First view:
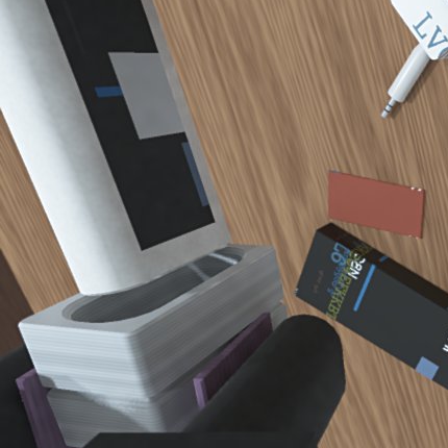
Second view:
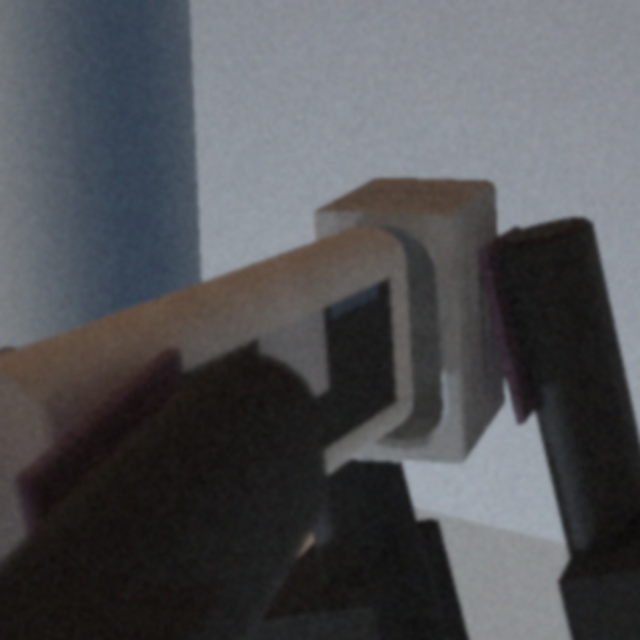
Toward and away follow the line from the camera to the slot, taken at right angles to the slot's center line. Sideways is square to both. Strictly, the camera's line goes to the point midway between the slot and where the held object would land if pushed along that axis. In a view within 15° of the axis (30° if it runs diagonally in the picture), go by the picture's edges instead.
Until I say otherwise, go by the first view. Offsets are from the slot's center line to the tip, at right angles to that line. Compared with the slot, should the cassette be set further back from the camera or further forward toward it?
Further forward
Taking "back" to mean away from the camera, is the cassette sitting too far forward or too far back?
too far back
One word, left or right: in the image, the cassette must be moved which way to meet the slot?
left
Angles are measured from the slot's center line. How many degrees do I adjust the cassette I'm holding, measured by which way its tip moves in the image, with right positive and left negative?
-5°
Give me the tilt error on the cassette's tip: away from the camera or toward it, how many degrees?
Toward the camera, 8°
